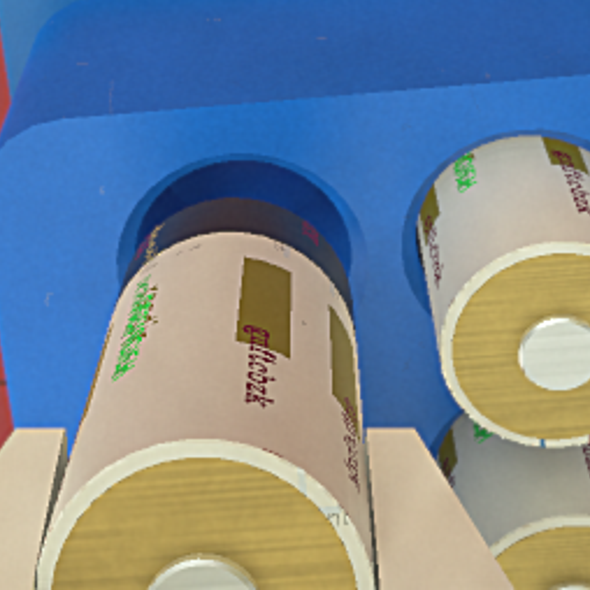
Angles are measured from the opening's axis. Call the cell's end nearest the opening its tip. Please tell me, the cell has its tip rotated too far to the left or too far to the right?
Too far to the right.

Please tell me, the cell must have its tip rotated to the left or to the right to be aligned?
To the left.

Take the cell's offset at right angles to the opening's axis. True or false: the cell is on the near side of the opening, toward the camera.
True

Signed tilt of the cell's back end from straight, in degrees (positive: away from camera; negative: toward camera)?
-11°

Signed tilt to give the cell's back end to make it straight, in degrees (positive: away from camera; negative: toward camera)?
+11°
